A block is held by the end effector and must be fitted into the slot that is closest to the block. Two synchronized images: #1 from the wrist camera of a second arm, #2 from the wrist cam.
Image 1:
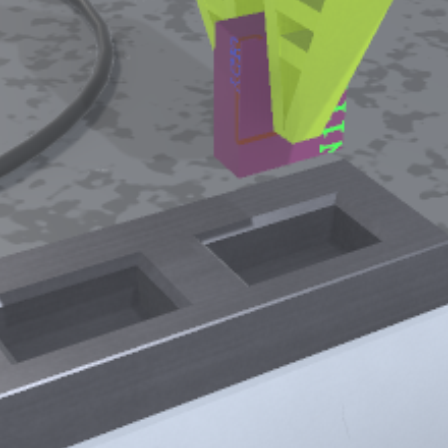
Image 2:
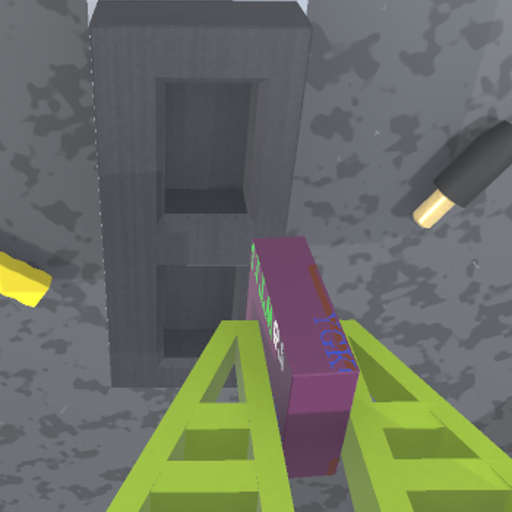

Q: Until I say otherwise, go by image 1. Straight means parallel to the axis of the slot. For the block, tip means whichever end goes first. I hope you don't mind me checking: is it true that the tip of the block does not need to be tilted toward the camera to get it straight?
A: No
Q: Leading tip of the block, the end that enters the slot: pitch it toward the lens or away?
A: Toward the lens
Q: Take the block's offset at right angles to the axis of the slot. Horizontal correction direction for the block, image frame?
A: right
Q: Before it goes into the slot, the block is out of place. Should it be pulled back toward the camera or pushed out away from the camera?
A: Pushed out
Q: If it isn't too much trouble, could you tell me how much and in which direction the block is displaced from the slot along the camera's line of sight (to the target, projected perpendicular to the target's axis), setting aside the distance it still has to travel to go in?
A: 10.8 mm toward the camera
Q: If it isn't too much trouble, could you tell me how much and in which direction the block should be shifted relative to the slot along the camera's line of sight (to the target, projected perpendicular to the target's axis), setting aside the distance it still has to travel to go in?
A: 10.8 mm away from the camera
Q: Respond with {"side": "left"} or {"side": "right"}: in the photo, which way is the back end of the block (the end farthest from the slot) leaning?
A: {"side": "right"}
